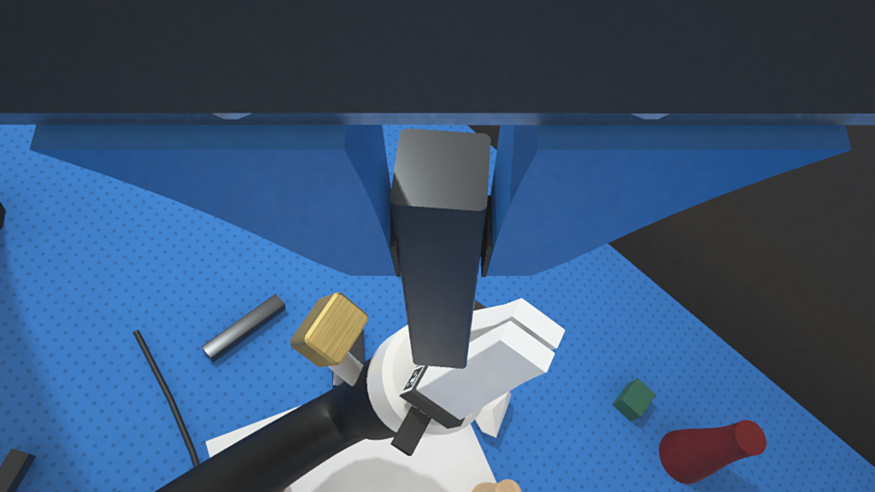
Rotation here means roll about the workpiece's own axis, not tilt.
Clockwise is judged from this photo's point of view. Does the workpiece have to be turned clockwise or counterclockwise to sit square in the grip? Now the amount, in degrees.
Counterclockwise, 5°
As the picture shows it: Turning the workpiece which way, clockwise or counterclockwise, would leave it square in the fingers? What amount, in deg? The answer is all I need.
Counterclockwise, 5°
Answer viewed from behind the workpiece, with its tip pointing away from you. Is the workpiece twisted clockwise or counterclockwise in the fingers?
Clockwise
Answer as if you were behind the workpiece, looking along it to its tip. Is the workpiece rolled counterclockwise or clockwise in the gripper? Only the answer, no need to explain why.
Clockwise
